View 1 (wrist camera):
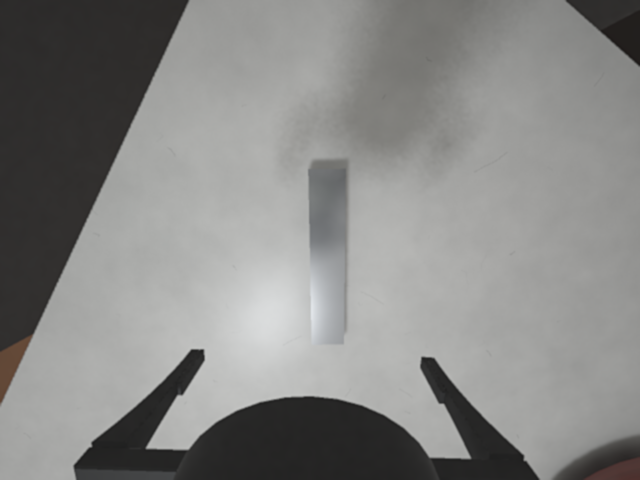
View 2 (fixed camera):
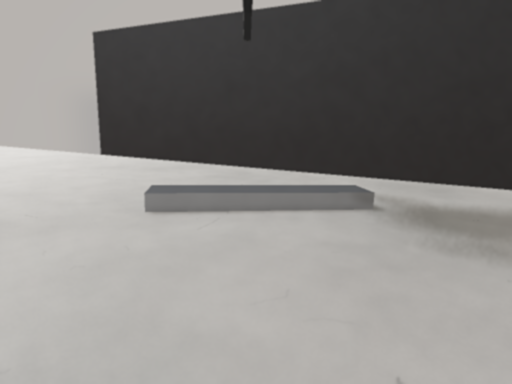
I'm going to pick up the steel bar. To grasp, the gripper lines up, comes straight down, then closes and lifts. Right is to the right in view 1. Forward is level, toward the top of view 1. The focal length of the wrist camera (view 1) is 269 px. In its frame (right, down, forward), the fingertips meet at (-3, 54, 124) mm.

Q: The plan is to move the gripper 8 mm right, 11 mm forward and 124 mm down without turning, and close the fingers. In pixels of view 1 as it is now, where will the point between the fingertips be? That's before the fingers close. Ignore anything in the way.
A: (324, 257)

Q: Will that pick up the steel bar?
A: Yes

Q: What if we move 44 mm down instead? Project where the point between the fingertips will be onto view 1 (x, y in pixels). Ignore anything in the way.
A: (314, 311)

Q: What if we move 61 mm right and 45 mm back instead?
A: (435, 436)

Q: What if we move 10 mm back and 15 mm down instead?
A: (313, 356)

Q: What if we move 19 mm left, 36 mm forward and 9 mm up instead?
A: (263, 293)
